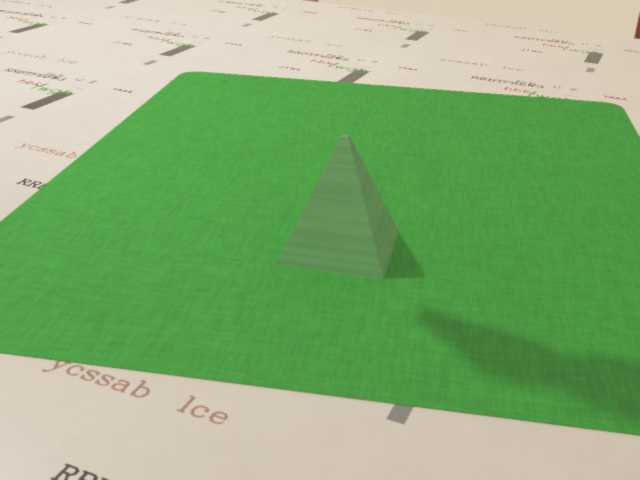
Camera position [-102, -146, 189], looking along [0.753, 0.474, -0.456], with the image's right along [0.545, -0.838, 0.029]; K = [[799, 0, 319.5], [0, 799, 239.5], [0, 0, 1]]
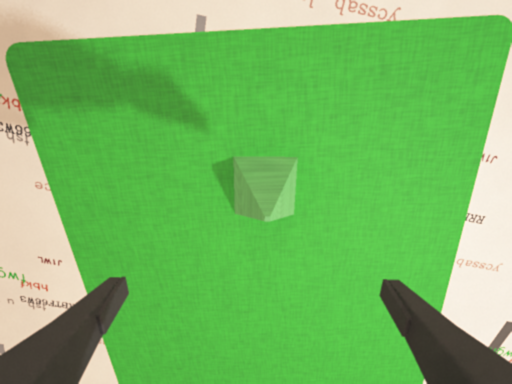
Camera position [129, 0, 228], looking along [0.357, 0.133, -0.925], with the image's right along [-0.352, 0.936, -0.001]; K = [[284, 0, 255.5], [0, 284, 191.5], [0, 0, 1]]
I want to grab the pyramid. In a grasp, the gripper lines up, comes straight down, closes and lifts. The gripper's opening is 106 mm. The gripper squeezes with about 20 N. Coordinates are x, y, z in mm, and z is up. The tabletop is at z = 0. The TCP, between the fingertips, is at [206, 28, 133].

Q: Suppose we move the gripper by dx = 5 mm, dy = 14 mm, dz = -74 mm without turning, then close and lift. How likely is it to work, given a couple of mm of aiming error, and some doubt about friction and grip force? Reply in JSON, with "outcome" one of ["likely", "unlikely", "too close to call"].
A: {"outcome": "too close to call"}

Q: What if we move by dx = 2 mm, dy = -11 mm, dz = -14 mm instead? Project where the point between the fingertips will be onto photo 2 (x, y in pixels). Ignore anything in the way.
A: [230, 262]

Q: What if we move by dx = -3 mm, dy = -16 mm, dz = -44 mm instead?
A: [229, 219]

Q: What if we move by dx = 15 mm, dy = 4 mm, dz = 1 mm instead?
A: [250, 314]

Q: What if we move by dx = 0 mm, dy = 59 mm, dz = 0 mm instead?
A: [377, 322]

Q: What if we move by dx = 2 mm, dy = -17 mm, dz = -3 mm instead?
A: [214, 274]

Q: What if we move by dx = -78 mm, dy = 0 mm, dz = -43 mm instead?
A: [314, 95]

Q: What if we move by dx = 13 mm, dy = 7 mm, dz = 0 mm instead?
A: [258, 311]
